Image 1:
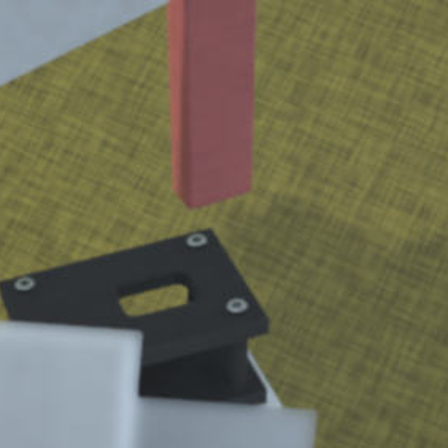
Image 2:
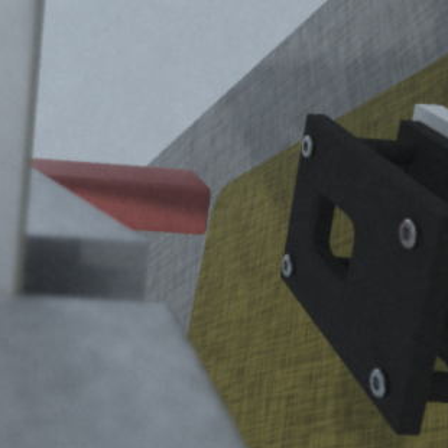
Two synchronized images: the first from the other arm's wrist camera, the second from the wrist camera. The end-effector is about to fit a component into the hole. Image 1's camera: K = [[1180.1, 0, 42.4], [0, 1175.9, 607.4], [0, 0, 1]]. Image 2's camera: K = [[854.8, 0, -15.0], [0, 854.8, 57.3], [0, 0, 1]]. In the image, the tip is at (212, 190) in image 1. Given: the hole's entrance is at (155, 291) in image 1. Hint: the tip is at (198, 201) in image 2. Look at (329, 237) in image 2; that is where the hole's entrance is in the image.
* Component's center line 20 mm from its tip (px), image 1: (211, 100)
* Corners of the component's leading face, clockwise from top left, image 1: (172, 188), (233, 170), (251, 191), (190, 210)
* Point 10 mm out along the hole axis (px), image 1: (153, 253)
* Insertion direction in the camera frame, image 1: [0.12, 0.63, 0.77]
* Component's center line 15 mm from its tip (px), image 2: (127, 196)
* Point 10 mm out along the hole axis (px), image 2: (278, 234)
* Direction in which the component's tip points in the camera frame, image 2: [1.00, 0.08, 0.03]
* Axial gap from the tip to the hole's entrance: 22.0 mm
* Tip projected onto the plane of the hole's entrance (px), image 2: (303, 207)
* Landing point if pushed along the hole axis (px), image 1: (212, 277)
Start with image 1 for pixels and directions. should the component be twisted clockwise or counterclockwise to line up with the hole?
clockwise
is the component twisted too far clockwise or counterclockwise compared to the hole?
counterclockwise
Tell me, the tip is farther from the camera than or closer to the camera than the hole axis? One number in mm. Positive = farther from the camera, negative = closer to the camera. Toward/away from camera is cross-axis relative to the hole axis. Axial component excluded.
+3.7
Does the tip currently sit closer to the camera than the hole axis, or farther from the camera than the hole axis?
Farther
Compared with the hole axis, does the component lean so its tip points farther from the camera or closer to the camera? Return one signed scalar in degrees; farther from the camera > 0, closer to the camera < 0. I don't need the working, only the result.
+1
